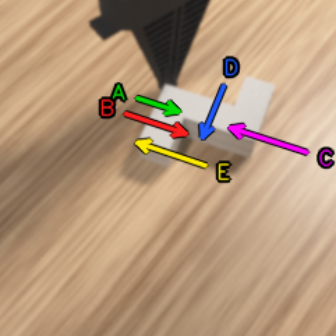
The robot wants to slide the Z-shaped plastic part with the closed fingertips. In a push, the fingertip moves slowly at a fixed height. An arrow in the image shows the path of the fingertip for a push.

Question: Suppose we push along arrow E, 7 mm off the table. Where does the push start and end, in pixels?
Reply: From (205, 165) to (137, 142)

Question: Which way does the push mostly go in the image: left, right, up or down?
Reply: left

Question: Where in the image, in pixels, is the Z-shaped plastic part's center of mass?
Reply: (208, 121)

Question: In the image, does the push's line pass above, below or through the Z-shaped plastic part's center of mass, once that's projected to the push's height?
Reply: Below it

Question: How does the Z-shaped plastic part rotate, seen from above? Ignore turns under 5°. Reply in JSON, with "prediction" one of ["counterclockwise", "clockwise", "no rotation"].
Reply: {"prediction": "clockwise"}
